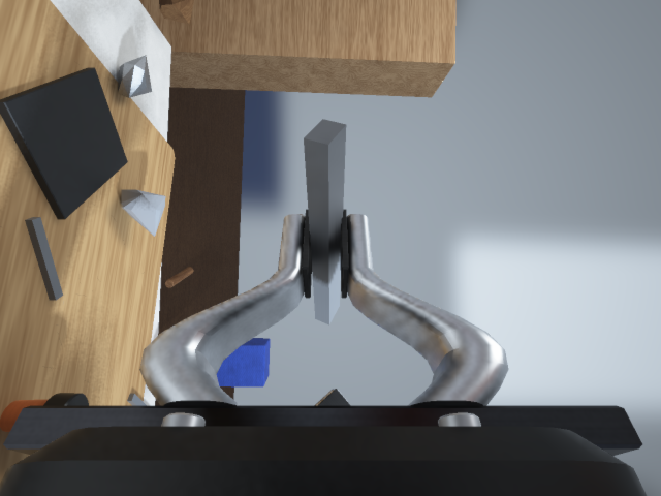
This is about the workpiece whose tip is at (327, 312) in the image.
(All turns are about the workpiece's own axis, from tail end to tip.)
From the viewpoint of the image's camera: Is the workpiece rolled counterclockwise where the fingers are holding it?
no
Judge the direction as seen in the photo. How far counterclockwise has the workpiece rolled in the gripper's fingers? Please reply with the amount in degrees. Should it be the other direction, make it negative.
-25.5
